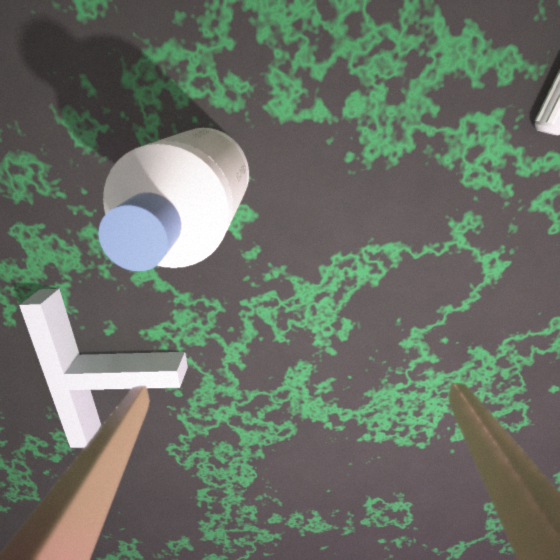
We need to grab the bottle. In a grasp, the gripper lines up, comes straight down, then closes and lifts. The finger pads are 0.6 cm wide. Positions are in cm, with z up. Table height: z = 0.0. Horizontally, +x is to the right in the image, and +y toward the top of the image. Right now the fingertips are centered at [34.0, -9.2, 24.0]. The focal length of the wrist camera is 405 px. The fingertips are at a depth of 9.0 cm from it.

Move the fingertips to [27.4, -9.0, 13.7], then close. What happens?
It's held firmly, and lifts cleanly.
